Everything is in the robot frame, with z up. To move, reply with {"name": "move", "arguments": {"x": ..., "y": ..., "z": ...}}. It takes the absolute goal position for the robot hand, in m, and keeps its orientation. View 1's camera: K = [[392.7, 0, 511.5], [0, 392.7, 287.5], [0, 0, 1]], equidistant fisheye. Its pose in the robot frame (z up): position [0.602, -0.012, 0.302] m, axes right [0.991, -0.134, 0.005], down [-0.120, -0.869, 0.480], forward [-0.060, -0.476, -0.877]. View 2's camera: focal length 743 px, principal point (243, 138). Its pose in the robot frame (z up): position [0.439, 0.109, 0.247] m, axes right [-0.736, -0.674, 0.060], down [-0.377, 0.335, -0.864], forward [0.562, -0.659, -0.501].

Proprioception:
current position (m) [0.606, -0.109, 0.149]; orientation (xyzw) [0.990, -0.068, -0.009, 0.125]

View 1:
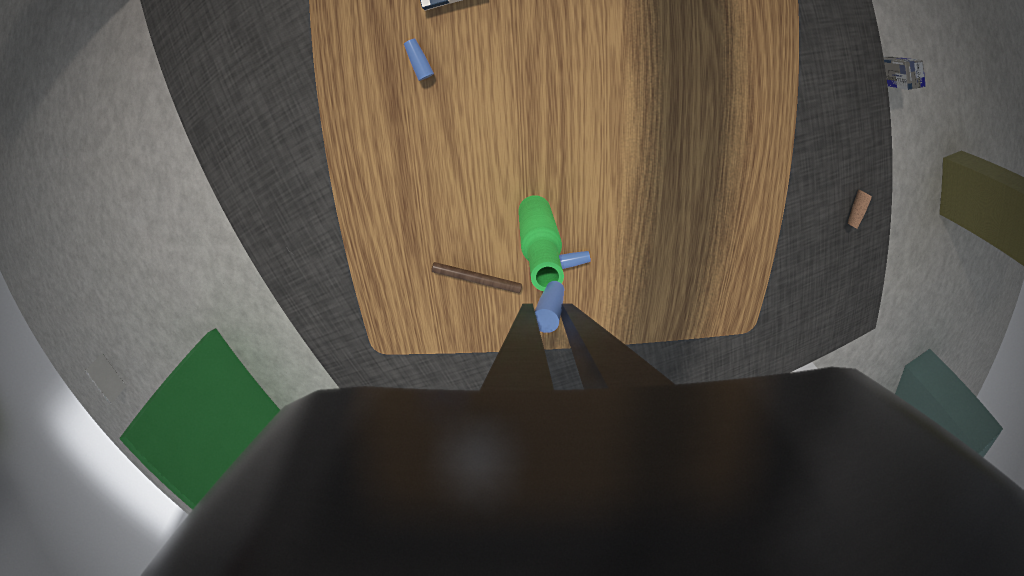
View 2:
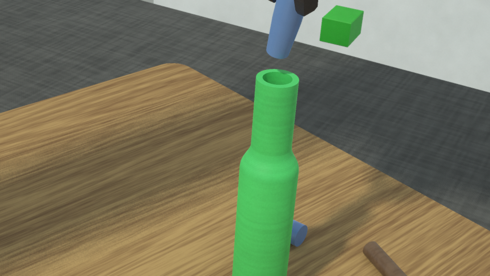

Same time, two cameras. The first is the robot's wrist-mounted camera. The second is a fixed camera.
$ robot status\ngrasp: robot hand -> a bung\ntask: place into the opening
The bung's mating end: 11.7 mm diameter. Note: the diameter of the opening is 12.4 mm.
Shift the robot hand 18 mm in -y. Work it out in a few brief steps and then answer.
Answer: Now at [0.606, -0.109, 0.149]
Move by [0.000, -0.018, 0.000]
x: 0.606 + 0.000 = 0.606
y: -0.109 - 0.018 = -0.127
z: 0.149 + 0.000 = 0.149
=> {"name": "move", "arguments": {"x": 0.606, "y": -0.127, "z": 0.149}}
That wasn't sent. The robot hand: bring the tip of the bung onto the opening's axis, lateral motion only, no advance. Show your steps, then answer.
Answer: Now at [0.606, -0.109, 0.149]
Move by [-0.003, 0.002, 0.000]
x: 0.606 - 0.003 = 0.603
y: -0.109 + 0.002 = -0.107
z: 0.149 + 0.000 = 0.149
=> {"name": "move", "arguments": {"x": 0.603, "y": -0.107, "z": 0.149}}
